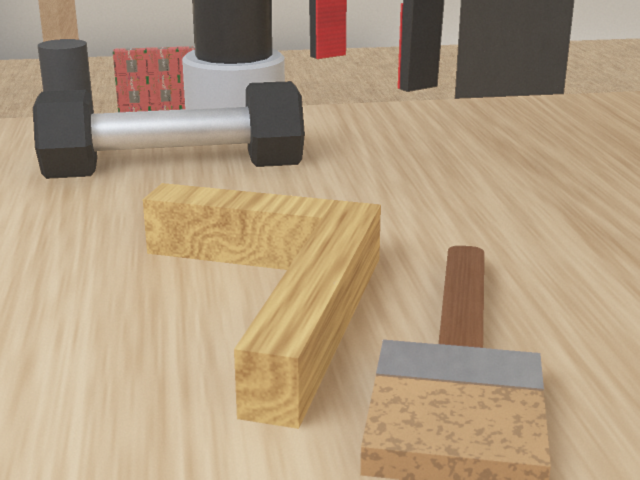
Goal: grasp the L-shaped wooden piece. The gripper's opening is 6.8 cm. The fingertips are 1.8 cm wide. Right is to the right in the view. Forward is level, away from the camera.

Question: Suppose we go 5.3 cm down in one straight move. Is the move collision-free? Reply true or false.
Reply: true
